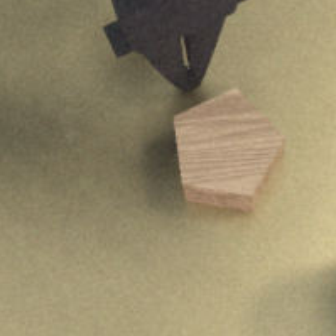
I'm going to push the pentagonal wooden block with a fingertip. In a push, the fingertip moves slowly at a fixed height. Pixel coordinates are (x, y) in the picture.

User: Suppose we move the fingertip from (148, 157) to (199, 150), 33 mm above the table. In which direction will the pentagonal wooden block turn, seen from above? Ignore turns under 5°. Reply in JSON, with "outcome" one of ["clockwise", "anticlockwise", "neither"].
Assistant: {"outcome": "neither"}

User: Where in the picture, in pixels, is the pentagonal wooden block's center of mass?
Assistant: (226, 153)

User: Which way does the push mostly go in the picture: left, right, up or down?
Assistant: right
